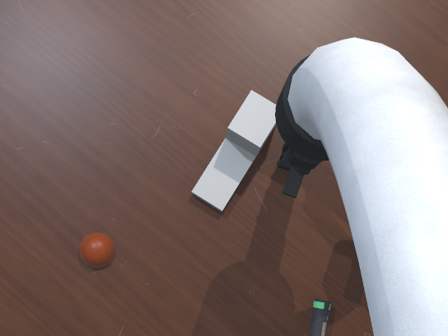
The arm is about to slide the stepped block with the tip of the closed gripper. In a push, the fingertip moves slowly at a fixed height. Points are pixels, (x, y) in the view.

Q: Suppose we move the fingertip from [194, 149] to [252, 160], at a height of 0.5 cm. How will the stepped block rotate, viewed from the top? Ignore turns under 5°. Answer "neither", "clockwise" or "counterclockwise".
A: counterclockwise

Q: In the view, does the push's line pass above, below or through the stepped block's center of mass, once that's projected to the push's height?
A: Below it

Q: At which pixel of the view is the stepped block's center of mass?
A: [245, 137]

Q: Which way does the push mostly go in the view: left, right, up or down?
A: right
